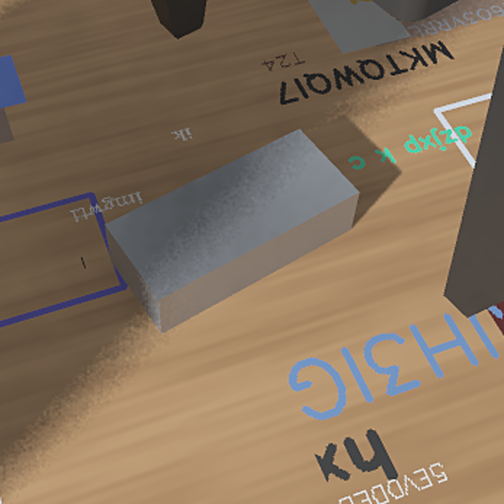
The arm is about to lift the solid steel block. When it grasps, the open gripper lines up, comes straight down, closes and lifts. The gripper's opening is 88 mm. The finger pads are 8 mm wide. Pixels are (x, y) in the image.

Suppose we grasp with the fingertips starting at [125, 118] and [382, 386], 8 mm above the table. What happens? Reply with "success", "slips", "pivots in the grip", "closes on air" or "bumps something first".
success
